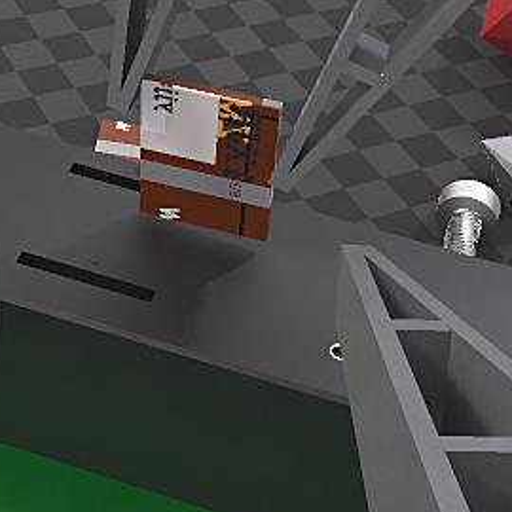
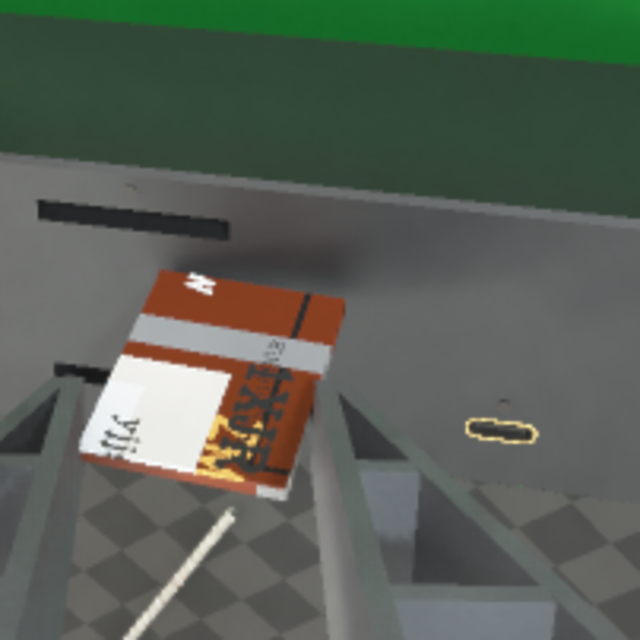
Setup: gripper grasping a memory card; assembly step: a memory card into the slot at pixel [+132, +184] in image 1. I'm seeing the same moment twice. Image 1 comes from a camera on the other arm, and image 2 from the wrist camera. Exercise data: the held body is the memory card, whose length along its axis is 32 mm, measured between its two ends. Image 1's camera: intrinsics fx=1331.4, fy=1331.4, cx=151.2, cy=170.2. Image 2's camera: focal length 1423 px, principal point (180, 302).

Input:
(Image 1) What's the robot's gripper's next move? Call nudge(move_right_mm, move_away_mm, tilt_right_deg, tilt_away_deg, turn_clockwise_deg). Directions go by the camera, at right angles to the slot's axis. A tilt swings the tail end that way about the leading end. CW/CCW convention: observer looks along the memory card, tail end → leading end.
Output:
nudge(-14.2, 10.2, 4, 4, 0)
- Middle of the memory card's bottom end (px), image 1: (203, 223)
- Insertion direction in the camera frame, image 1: [-0.10, 0.76, 0.64]
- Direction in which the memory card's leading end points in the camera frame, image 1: [-0.02, 0.72, 0.69]
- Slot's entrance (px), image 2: (132, 220)
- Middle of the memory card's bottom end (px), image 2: (252, 289)
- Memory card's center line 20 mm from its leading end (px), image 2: (209, 399)
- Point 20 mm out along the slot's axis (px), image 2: (87, 314)
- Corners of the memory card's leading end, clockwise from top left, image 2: (161, 268), (346, 298), (345, 310), (162, 280)
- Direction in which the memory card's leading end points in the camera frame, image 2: [0.29, -0.65, 0.71]
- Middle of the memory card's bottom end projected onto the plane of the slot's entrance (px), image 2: (255, 280)
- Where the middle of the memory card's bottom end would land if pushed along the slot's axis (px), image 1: (202, 231)
